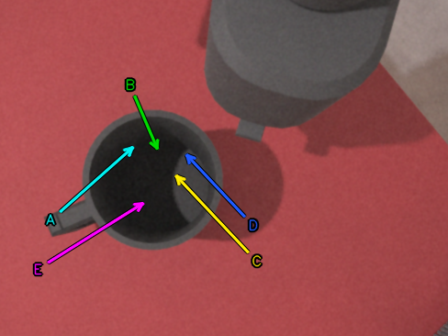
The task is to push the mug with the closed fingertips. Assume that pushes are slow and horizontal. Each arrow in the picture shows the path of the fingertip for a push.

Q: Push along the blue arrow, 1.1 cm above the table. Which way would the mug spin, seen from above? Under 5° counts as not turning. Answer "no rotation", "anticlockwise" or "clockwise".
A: anticlockwise
